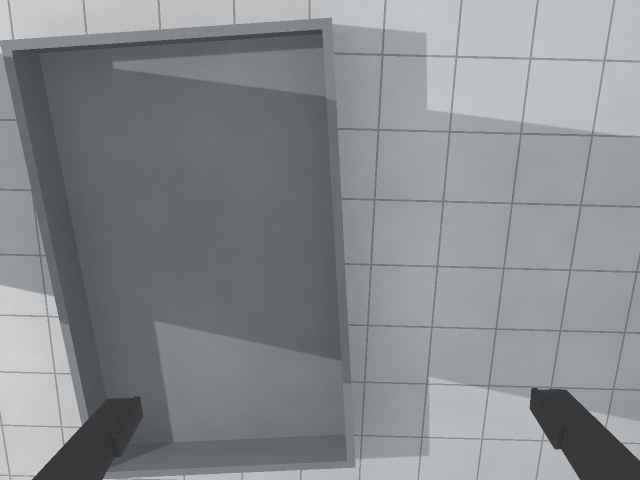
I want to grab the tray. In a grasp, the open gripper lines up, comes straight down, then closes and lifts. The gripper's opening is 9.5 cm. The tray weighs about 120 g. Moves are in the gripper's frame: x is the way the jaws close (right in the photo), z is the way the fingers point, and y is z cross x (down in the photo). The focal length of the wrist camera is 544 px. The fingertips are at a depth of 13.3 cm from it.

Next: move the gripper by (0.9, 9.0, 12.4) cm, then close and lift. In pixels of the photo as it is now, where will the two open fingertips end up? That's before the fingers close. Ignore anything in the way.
(259, 421) and (445, 417)

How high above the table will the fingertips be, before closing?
1.1 cm

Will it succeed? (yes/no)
yes
